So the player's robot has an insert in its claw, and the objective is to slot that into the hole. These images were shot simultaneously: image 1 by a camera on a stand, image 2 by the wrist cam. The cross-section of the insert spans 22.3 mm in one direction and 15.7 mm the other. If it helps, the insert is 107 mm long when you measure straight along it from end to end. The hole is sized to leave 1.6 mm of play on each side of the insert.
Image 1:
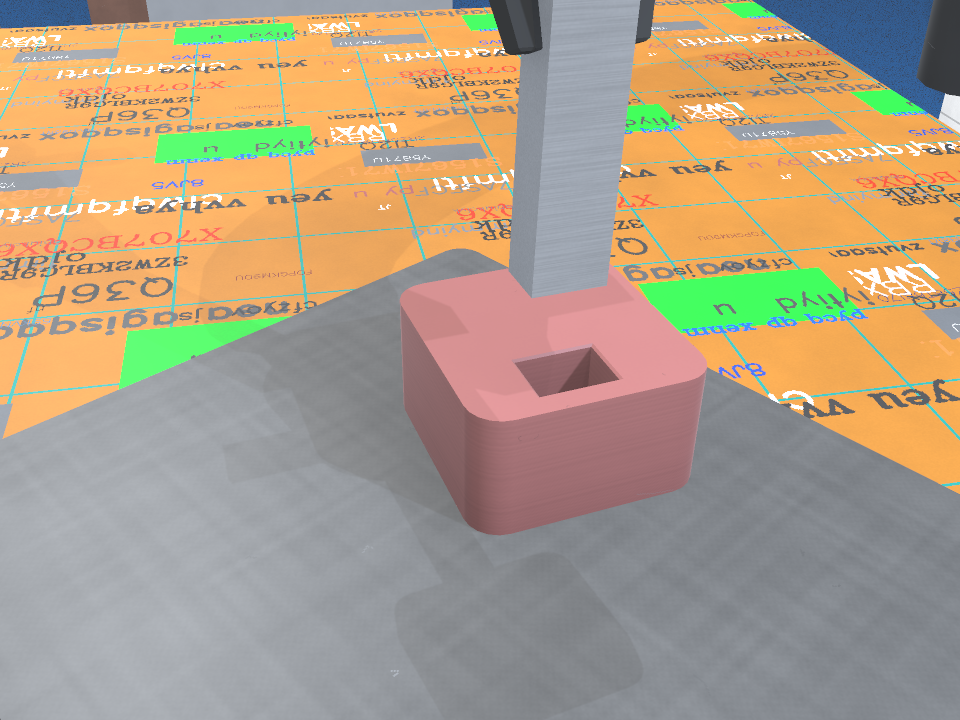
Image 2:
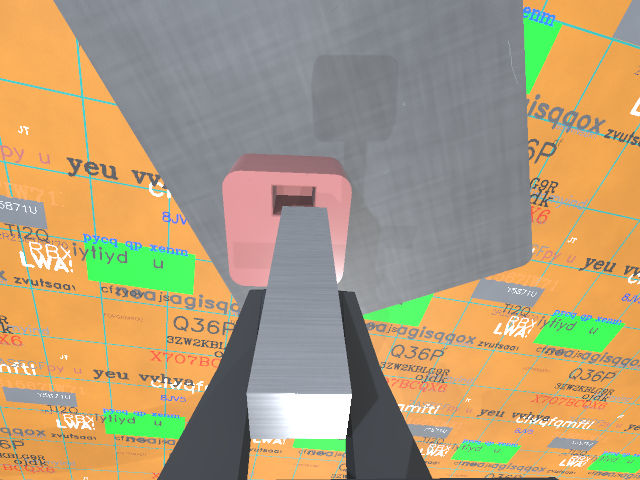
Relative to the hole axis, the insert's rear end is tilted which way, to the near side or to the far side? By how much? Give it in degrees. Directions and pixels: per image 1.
0 degrees

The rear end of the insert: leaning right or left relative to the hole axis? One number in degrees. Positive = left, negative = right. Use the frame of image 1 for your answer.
-1

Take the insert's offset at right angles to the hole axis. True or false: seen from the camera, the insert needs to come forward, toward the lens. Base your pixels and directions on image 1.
False

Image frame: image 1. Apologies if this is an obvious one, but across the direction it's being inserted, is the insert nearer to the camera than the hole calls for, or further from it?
nearer

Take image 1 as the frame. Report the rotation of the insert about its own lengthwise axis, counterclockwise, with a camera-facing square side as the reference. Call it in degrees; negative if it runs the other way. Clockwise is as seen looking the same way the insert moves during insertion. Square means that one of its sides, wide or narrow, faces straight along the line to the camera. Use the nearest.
+27
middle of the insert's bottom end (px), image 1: (557, 278)
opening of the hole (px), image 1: (566, 369)
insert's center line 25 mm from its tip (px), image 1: (564, 193)
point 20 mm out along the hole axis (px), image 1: (570, 310)
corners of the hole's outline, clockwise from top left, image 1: (514, 360), (591, 344), (620, 377), (539, 395)
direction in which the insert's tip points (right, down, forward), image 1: [-0.04, 0.84, 0.55]
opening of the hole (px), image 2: (293, 201)
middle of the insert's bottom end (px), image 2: (304, 221)
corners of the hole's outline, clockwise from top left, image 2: (272, 185), (315, 187), (314, 216), (272, 215)
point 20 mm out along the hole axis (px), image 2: (293, 214)
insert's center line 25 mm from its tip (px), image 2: (303, 244)
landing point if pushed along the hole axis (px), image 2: (303, 198)
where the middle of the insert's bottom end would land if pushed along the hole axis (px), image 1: (551, 377)
